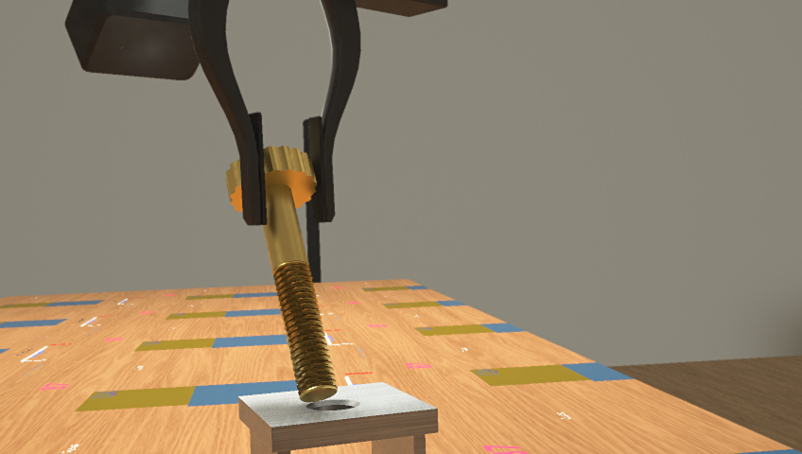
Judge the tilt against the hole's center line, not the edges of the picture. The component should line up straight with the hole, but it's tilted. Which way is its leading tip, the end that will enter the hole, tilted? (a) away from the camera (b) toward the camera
b
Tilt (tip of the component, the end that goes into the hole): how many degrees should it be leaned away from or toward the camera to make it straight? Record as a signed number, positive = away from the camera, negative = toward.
29°
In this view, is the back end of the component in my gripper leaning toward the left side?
Yes
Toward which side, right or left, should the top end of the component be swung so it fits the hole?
right
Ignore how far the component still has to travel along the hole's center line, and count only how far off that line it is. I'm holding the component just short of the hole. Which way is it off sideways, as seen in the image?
Left.
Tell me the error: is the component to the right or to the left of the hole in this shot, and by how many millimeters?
To the left, 3.4 millimeters
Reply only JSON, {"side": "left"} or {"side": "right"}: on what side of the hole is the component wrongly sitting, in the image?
{"side": "left"}
